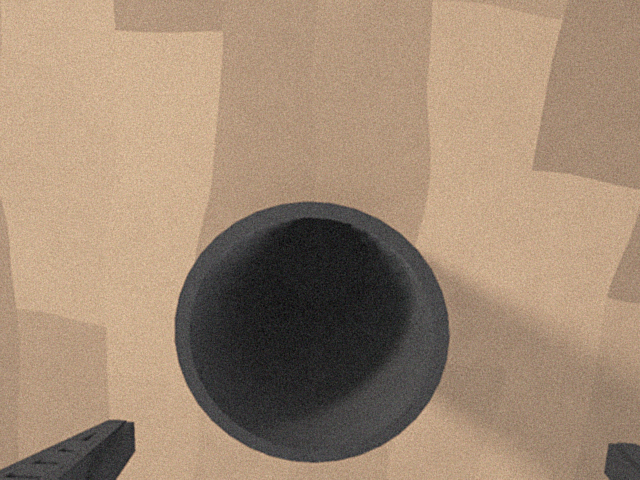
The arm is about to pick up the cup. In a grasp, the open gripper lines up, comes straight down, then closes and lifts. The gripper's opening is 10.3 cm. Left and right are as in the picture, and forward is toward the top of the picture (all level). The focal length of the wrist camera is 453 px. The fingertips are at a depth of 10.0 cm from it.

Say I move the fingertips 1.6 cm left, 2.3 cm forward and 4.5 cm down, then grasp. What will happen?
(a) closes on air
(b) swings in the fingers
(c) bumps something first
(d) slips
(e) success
e

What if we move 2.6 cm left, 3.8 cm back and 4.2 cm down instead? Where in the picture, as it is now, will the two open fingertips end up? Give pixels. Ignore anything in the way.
(119, 462) and (433, 477)

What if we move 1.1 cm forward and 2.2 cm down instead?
(168, 349) and (560, 366)

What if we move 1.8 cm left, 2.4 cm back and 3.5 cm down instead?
(130, 436) and (466, 452)
